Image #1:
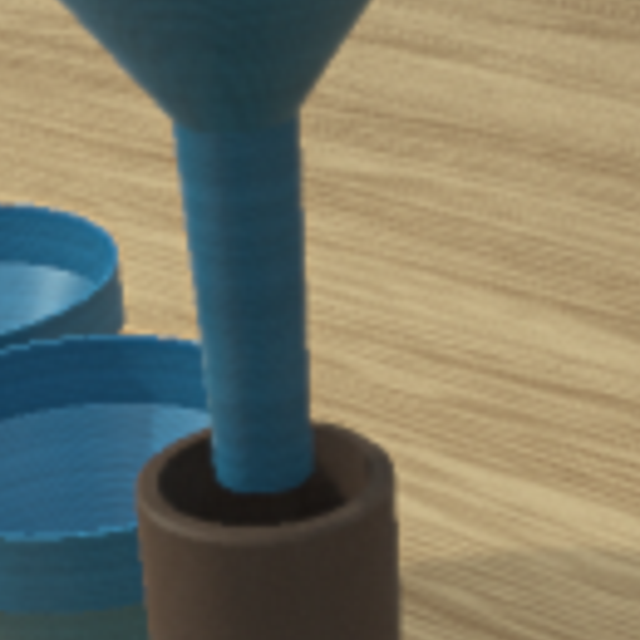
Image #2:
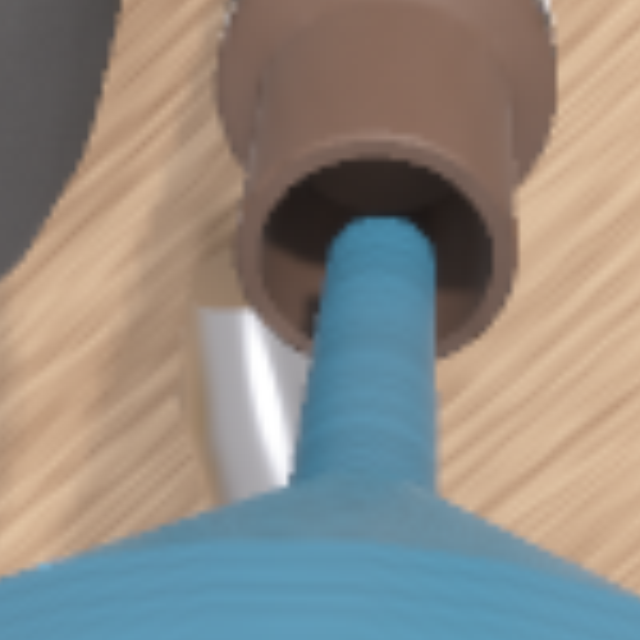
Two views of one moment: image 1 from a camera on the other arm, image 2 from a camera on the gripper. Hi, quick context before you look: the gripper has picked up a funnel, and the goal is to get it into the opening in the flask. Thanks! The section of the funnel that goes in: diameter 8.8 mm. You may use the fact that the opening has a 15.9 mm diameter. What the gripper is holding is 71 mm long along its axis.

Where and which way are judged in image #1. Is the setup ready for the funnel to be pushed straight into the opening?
Yes. It's lined up and straight, so slide it straight in.
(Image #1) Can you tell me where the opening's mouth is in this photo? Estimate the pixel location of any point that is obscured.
(264, 474)
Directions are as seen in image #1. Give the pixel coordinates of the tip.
(264, 469)
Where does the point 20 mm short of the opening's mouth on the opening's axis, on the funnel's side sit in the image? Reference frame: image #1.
(244, 219)
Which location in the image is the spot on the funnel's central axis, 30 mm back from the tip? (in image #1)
(232, 80)
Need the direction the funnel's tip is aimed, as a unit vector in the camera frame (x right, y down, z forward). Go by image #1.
[0.12, 0.88, 0.45]
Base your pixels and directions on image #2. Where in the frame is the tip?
(381, 261)
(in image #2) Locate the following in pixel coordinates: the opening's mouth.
(375, 259)
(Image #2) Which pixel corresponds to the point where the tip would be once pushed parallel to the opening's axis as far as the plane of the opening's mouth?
(381, 260)
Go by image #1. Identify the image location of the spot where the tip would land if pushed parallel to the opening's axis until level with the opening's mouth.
(264, 471)
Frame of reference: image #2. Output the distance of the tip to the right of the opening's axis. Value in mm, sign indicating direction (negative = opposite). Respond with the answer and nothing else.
0.4
